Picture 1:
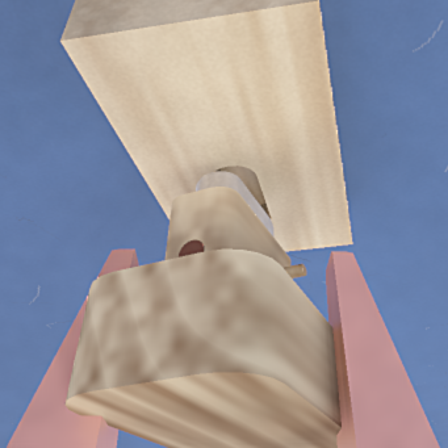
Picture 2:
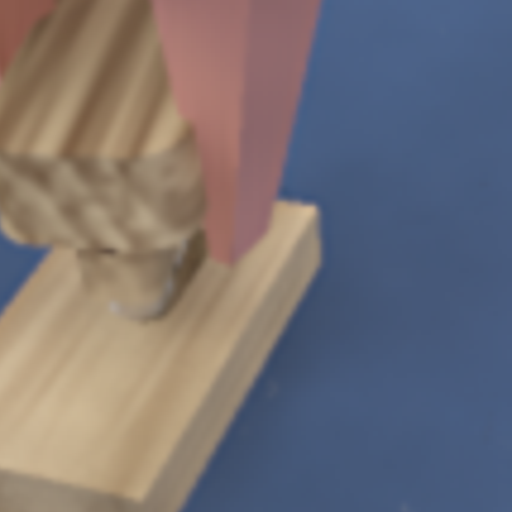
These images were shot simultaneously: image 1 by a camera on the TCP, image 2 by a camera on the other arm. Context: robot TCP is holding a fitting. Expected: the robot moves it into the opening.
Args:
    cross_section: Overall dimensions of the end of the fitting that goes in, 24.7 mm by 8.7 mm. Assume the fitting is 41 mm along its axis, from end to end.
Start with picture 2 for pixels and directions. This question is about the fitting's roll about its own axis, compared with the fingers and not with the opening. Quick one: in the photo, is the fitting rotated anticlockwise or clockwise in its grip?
It's rotated anticlockwise in its grip.

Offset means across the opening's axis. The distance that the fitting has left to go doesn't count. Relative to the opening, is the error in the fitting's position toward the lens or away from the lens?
Toward the lens

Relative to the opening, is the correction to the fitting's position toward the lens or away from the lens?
Away from the lens

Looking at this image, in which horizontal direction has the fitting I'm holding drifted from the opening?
To the left.

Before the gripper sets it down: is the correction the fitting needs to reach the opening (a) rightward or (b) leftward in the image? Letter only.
a

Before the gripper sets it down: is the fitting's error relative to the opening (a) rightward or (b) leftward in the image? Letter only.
b

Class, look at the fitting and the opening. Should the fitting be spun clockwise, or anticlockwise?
clockwise
